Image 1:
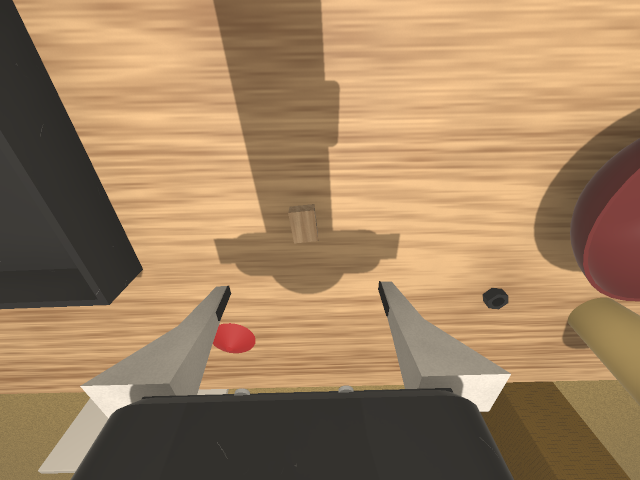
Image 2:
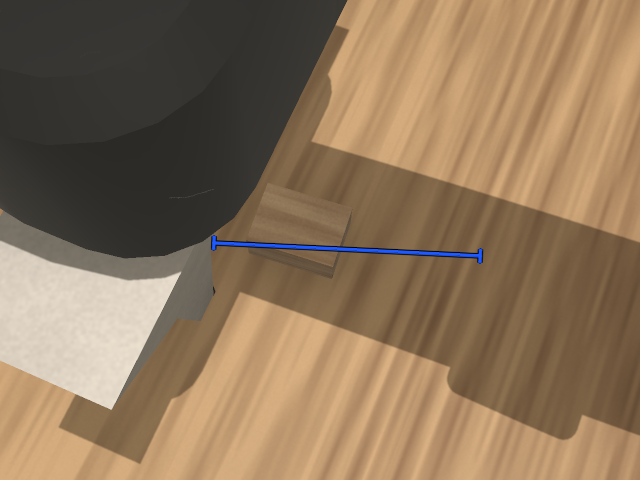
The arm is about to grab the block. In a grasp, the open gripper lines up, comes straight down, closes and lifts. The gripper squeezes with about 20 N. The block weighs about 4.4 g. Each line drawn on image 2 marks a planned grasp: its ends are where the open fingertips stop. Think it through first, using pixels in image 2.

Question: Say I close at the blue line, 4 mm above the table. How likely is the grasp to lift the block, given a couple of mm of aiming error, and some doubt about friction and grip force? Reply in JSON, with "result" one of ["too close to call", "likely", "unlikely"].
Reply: Open fingertips: (213, 242) and (480, 255)
Way in: clear.
The fingers overlap it by 9 mm from their tips.
Width at the pads: 27 mm
Once gripped, the pads press on it head-on.
Weight: about 4.4 g
Center of mass: (299, 231), 5 mm horizontally from the middle of where it's gripped
The pads can hold that.
Answer: {"result": "likely"}
